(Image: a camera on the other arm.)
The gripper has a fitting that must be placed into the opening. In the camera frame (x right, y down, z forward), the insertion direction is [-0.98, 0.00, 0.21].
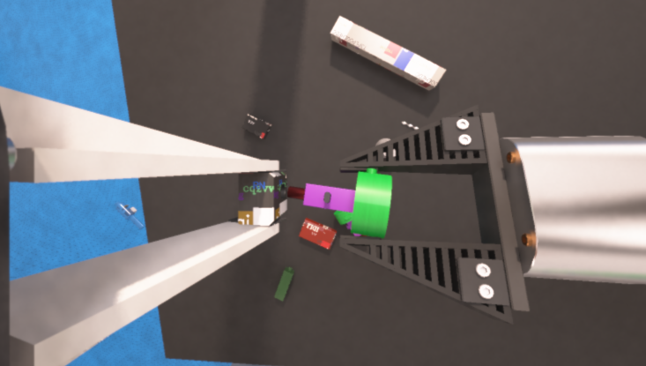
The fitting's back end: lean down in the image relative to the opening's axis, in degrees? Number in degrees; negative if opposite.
+7
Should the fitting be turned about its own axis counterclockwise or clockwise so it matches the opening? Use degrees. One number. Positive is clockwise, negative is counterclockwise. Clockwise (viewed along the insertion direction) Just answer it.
-7
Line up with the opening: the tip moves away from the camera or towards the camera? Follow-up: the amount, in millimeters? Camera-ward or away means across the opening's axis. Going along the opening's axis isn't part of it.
Unclear from this view: somewhere between 6 mm towards and 7 mm away. I'd look again from closer, or from another side.
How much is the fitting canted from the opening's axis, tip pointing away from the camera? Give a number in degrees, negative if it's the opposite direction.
+4
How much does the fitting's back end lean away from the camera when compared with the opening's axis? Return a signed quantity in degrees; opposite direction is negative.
-4
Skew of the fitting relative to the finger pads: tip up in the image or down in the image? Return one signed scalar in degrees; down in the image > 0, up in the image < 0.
-8
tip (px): [289, 192]
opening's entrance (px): [283, 191]
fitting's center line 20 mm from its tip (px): [327, 197]
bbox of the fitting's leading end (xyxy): [287, 186, 292, 197]
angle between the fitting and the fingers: 8°
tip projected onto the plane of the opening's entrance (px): [283, 192]
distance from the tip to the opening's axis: 3 mm
